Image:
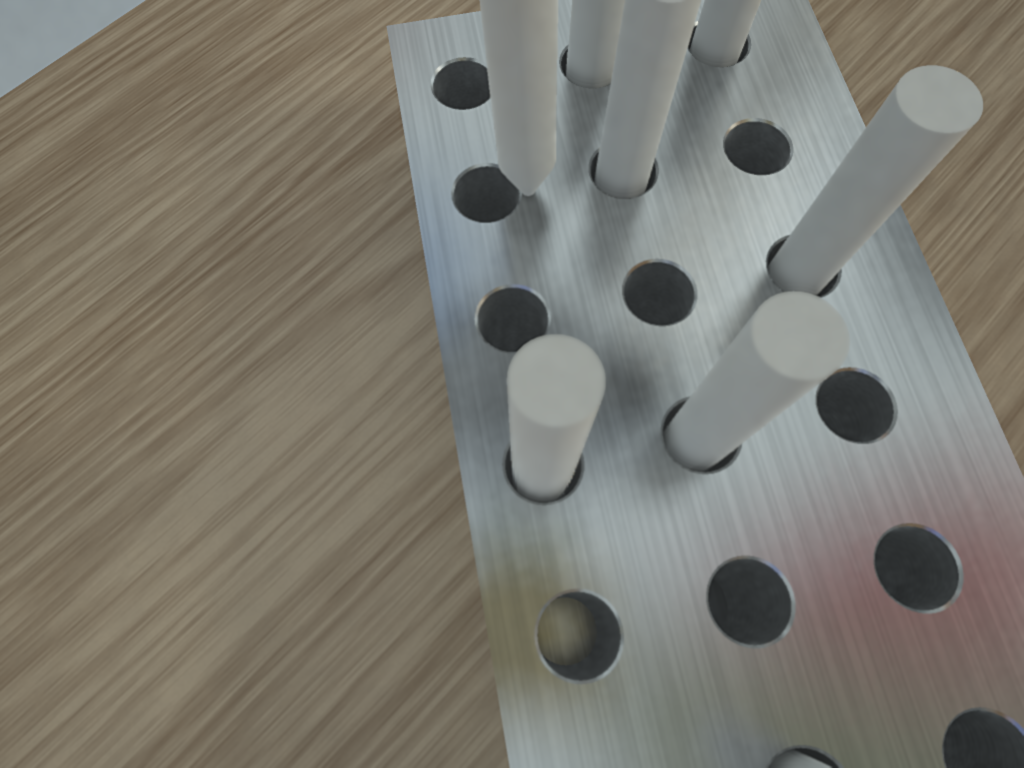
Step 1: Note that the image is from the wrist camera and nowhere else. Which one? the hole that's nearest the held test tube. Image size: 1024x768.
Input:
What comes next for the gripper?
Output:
Swing the held test tube's top 2 degrees right, pivoting on its bottom. Move the held test tube 7.5 mm left. Then guide it straight in.
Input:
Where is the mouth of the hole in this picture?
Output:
[486, 192]
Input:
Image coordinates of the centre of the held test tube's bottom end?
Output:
[528, 190]
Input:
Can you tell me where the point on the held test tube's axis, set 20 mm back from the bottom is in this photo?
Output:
[524, 110]
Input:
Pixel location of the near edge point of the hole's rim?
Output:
[487, 221]
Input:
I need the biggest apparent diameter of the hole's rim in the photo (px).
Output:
66 px
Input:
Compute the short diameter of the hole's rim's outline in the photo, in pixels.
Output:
56 px
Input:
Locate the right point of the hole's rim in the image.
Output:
[519, 191]
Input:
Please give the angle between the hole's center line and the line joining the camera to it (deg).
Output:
35 degrees
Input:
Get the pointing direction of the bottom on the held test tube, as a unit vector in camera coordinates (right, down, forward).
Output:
[0.06, 0.33, 0.94]
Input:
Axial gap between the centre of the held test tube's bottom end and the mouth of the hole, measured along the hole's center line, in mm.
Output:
0.2 mm
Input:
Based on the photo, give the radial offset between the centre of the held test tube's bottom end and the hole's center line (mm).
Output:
7.5 mm
